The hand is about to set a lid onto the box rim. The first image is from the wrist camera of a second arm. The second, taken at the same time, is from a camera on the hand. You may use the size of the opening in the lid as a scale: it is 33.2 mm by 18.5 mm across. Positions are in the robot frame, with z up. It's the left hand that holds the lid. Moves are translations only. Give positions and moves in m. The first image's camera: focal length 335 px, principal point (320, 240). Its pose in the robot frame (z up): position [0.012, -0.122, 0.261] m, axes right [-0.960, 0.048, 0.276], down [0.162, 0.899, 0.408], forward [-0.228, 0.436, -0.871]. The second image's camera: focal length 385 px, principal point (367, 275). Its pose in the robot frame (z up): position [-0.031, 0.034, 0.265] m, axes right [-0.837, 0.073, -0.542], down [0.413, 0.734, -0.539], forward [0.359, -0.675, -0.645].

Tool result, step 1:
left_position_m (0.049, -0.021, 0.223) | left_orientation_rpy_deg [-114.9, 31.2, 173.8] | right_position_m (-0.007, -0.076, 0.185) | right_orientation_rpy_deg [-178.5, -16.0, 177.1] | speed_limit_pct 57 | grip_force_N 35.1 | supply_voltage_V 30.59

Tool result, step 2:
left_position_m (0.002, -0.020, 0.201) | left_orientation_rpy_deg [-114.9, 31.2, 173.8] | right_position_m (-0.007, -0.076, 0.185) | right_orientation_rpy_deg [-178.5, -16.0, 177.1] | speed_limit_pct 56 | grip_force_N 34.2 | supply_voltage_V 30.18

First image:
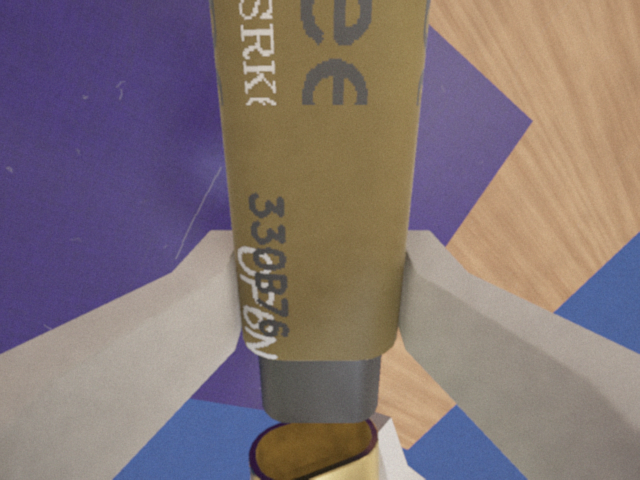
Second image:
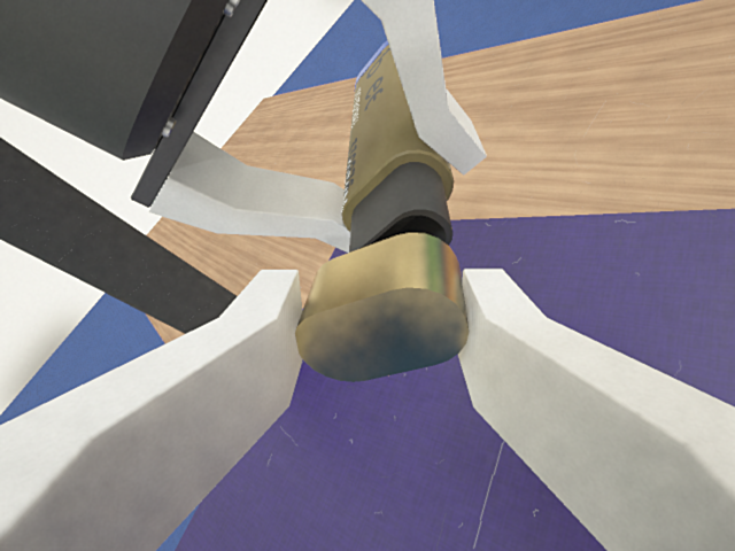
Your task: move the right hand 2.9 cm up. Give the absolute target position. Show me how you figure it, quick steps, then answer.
Now at (-0.007, -0.076, 0.185)
Move by (0.000, 0.000, 0.029)
x: -0.007 + 0.000 = -0.007
y: -0.076 + 0.000 = -0.076
z: 0.185 + 0.029 = 0.214
Answer: (-0.007, -0.076, 0.214)
